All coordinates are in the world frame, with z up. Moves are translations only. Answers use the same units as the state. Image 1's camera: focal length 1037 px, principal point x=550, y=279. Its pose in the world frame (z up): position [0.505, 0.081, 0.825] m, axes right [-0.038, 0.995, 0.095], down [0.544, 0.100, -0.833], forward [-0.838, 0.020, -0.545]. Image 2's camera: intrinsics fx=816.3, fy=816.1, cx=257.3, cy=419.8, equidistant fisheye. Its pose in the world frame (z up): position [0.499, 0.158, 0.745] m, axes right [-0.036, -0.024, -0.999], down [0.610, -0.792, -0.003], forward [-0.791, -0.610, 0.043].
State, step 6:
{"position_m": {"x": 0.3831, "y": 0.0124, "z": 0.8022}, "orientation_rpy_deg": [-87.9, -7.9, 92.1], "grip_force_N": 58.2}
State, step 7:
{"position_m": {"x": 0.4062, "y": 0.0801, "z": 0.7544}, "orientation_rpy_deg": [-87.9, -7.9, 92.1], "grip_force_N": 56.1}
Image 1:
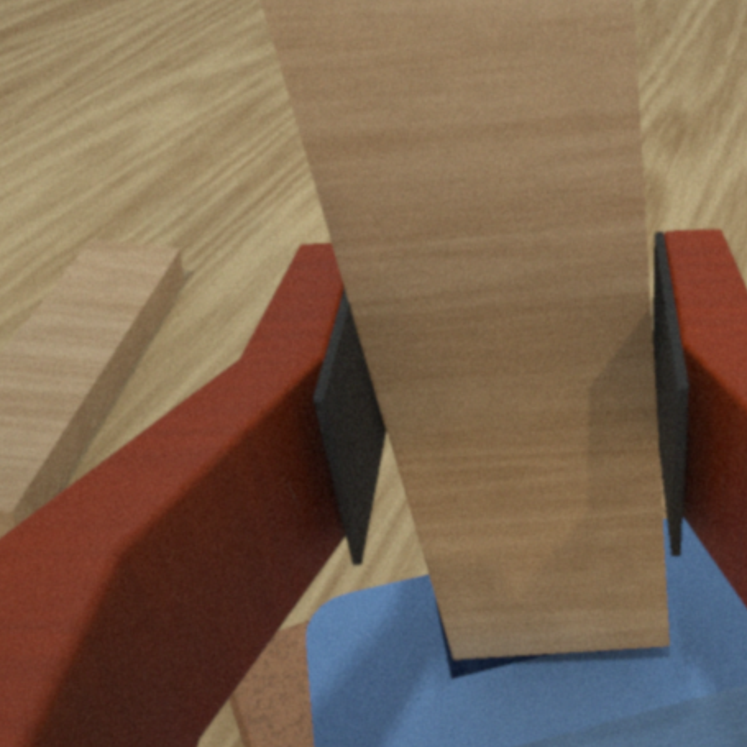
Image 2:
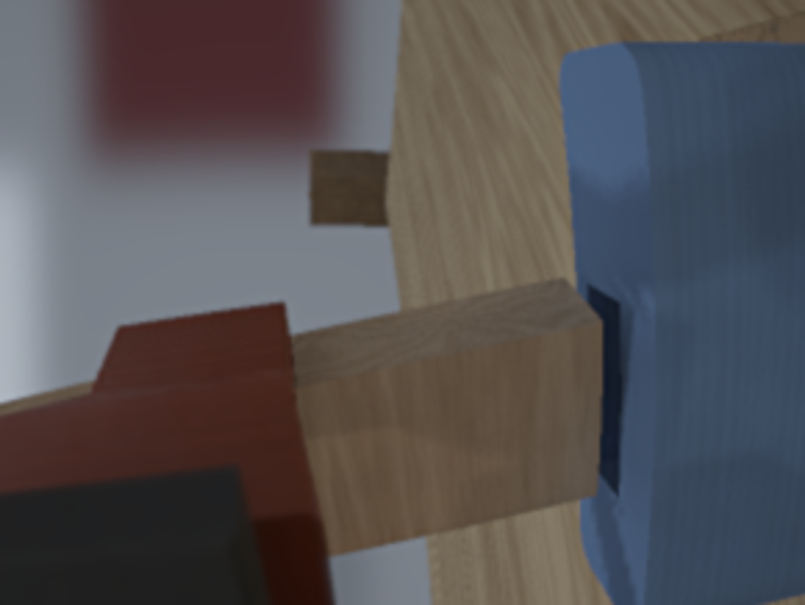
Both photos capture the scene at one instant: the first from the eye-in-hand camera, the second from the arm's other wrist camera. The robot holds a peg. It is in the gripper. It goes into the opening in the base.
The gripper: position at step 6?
{"x": 0.3831, "y": 0.0124, "z": 0.8022}

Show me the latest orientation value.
[-87.9, -7.9, 92.1]

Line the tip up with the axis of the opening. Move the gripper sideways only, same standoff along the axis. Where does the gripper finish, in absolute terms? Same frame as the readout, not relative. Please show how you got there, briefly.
Now at {"x": 0.4062, "y": 0.0801, "z": 0.7544}
Move by {"x": -0.0028, "y": -0.0029, "z": -0.0003}
x: 0.4062 - 0.0028 = 0.4034
y: 0.0801 - 0.0029 = 0.0772
z: 0.7544 - 0.0003 = 0.7541
Answer: {"x": 0.4034, "y": 0.0772, "z": 0.7541}

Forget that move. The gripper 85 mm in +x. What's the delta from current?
{"x": 0.0850, "y": 0.0000, "z": 0.0000}
